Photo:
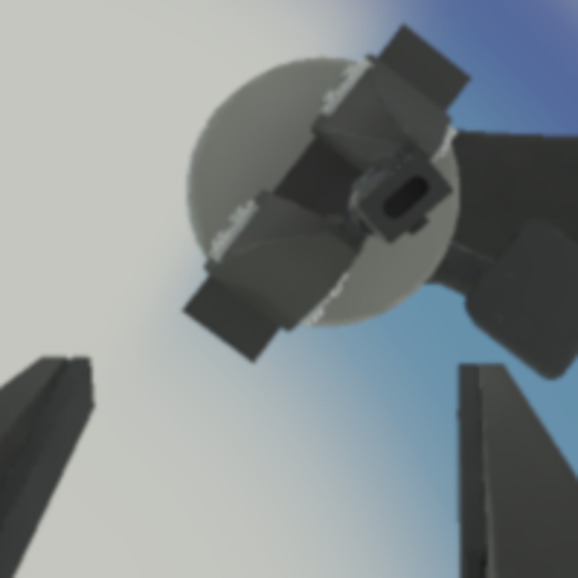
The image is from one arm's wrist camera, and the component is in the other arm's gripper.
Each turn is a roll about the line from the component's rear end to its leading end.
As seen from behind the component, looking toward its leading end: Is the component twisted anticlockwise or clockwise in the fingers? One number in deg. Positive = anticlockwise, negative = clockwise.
13
